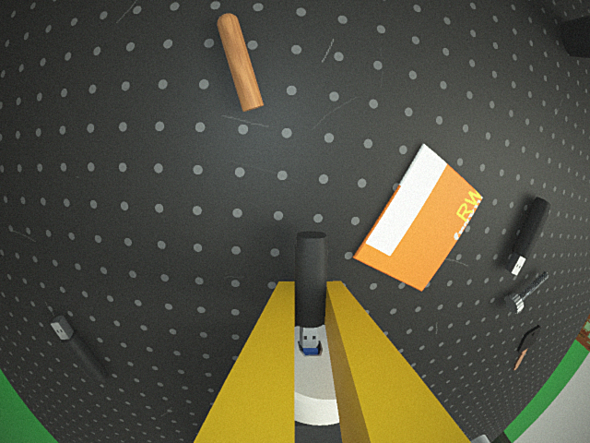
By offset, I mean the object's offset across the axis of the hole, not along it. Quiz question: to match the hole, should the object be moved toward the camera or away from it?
Toward it
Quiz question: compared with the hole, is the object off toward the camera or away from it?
Away from it
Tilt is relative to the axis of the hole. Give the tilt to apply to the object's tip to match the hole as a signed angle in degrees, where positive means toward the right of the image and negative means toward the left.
-7°
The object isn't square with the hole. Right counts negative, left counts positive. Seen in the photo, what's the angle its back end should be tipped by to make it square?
-7°
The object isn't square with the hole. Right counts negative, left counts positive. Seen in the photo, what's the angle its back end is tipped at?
7°
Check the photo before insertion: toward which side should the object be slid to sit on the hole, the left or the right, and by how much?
The right, 1 mm
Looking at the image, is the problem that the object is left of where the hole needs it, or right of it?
It's left of it.
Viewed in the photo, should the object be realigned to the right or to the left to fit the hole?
Right
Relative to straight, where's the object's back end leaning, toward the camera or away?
It's leaning away from the camera.
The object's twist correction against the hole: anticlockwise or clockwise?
The twist correction is anticlockwise.
